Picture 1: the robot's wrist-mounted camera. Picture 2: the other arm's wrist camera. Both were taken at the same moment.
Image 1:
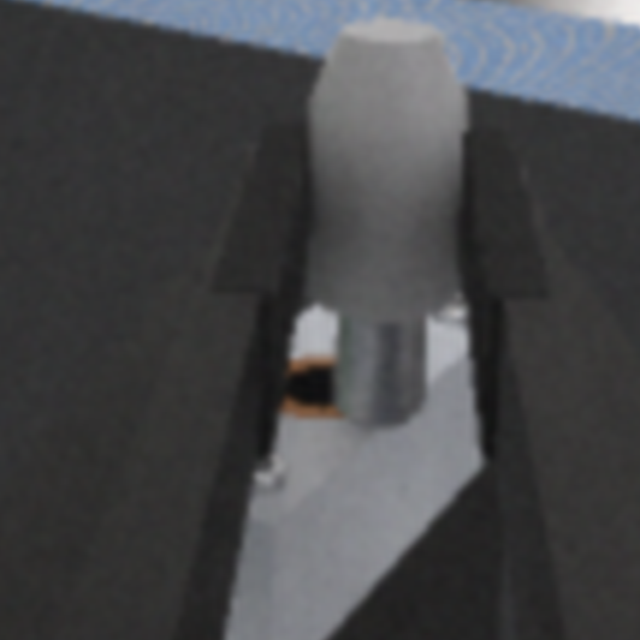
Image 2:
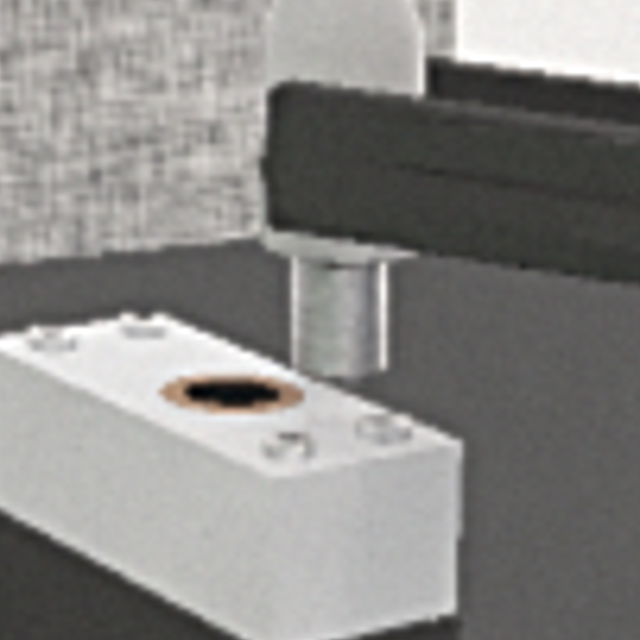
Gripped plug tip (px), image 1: (379, 413)
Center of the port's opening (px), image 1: (324, 386)
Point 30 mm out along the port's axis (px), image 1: (330, 130)
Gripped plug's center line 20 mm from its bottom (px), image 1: (384, 235)
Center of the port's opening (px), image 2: (232, 393)
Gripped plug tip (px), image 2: (337, 376)
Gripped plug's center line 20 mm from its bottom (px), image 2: (340, 184)
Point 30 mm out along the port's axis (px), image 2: (233, 98)
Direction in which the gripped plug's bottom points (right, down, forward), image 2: [-0.06, 0.90, 0.44]
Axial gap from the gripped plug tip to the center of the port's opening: 2 mm
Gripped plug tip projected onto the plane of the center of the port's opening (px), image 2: (337, 391)
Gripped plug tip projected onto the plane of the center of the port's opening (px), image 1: (379, 427)
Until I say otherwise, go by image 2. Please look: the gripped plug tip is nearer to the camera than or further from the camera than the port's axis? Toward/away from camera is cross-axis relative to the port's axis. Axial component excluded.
Further
